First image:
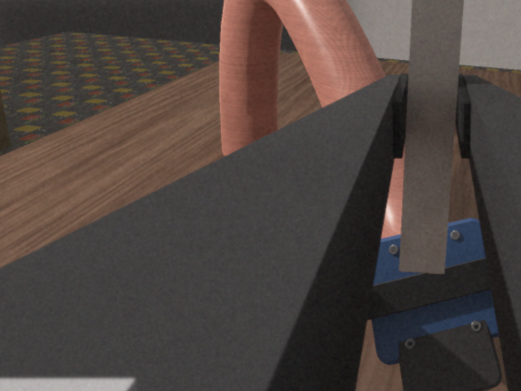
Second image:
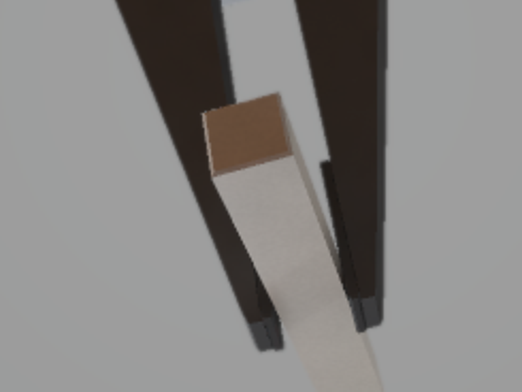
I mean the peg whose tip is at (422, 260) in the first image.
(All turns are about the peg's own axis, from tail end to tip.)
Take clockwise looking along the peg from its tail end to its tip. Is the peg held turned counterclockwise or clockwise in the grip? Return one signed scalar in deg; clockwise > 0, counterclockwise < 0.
1
